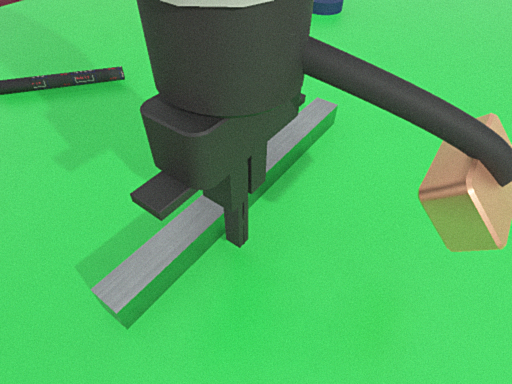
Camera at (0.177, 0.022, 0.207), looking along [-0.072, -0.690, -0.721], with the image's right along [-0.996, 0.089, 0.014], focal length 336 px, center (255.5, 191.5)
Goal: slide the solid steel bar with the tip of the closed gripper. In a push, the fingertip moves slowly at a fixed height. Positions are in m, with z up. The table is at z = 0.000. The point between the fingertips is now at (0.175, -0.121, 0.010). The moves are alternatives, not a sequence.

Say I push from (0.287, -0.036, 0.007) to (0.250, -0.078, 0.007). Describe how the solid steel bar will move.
It slides along with almost no turn.

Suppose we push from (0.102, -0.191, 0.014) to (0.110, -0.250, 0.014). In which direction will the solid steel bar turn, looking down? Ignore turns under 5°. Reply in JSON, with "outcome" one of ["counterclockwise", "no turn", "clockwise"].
{"outcome": "counterclockwise"}

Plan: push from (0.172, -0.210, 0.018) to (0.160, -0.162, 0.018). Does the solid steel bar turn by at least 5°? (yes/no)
no
